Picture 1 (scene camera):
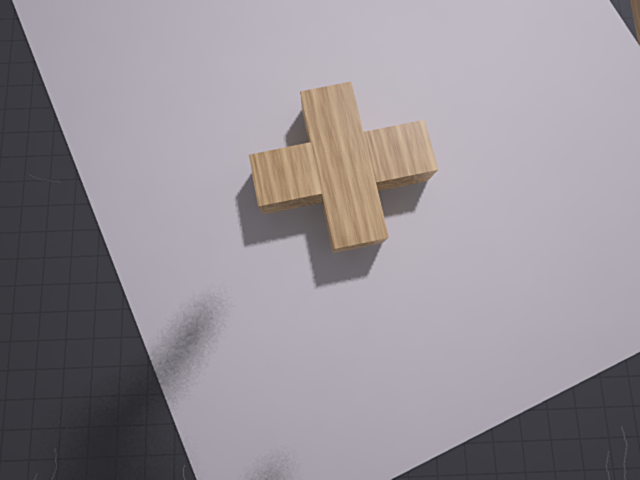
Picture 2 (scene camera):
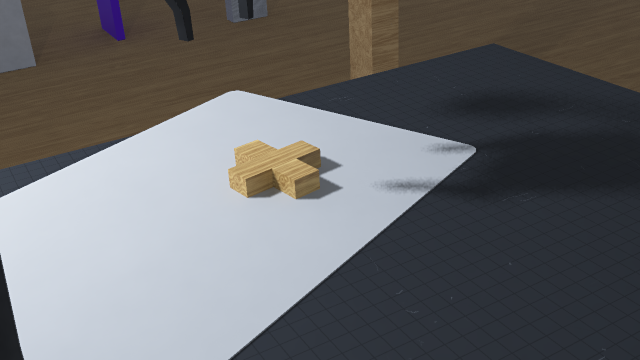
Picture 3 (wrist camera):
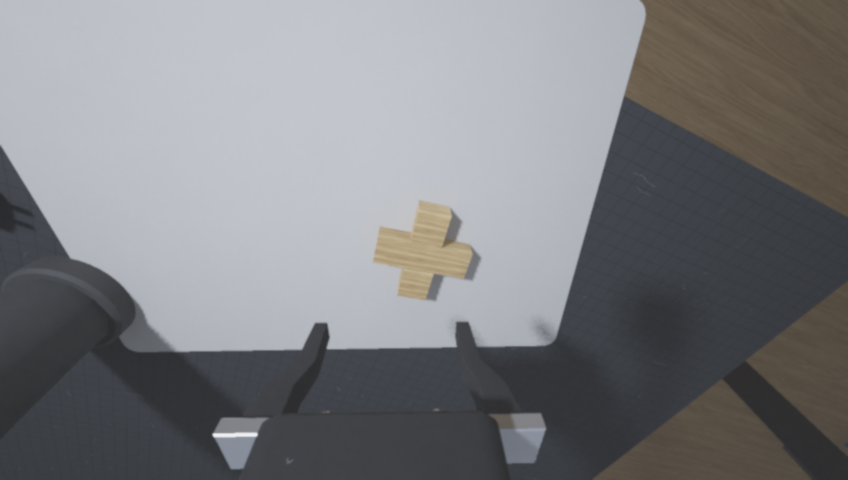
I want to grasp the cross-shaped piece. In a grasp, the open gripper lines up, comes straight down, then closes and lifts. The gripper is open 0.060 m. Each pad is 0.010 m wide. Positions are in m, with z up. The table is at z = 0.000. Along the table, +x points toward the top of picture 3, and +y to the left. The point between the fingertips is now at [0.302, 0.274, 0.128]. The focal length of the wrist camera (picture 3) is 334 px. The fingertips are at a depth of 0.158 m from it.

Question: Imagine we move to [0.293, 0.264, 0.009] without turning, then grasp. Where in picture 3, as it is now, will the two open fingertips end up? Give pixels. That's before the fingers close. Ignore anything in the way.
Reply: [375, 228] and [451, 228]

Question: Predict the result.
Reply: It's held firmly, and lifts cleanly.
